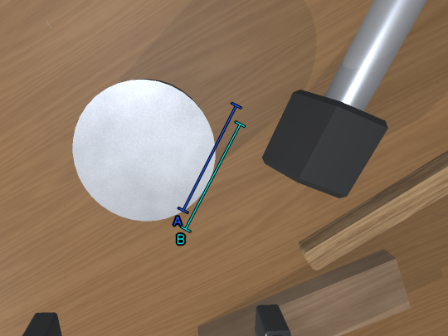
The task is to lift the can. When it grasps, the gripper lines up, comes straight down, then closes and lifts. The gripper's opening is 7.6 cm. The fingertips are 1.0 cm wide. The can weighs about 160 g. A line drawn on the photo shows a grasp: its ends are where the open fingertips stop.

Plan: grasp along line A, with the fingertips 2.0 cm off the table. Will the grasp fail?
Yes.
